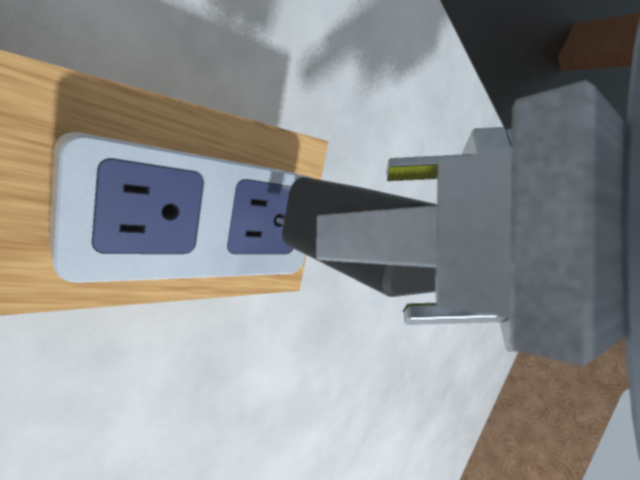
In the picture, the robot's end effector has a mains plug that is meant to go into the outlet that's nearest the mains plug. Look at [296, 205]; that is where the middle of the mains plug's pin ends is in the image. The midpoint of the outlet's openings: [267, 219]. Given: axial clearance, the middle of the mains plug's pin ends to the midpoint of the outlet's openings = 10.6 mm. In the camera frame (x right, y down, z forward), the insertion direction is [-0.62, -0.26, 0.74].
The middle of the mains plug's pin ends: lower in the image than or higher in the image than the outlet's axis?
higher

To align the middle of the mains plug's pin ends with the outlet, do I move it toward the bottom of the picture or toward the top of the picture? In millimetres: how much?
down, 9 mm

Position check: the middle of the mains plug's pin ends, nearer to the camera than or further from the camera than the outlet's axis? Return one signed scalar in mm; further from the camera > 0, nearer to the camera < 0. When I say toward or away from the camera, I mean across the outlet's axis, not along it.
3

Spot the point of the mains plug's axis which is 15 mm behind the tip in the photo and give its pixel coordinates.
[320, 213]

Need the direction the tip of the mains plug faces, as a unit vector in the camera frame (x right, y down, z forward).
[-0.61, -0.27, 0.74]

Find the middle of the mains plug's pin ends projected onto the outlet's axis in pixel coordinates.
[281, 225]

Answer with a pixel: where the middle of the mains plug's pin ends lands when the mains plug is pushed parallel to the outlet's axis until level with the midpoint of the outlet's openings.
[282, 200]
